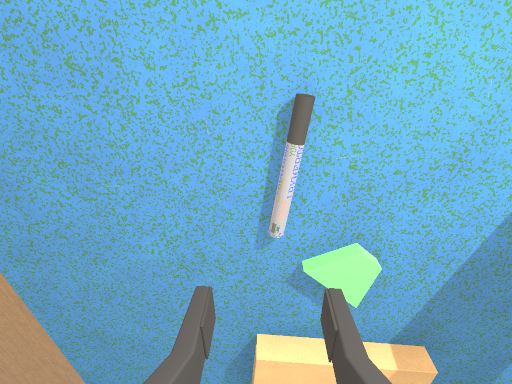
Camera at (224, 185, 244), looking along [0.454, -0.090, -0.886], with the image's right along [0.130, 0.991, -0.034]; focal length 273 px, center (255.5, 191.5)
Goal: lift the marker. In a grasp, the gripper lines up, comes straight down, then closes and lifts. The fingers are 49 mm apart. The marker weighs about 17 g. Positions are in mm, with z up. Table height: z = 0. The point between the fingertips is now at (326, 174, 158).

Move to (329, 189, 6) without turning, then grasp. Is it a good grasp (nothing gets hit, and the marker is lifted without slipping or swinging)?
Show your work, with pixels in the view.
Open fingertips: (257, 172) and (309, 172)
Their height above the table: 6 mm
Way in: clear.
The fingers overlap it by 10 mm from their tips.
Width at the pads: 17 mm
Once gripped, the pads press on it head-on.
Weight: about 17 g
Center of mass: (289, 172), 1 mm horizontally from the middle of where it's gripped
The pads can hold that.
Answer: Yes

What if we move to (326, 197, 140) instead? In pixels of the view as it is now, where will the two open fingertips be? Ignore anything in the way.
(264, 271) and (362, 272)

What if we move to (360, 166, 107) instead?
(224, 277) and (297, 278)

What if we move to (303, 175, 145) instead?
(209, 246) and (317, 247)

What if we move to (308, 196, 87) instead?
(259, 191) and (335, 192)

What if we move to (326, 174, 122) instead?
(224, 251) and (311, 252)

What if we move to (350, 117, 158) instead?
(114, 342) and (208, 345)

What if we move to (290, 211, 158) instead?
(289, 231) and (419, 232)

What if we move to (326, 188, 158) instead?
(243, 300) and (353, 302)
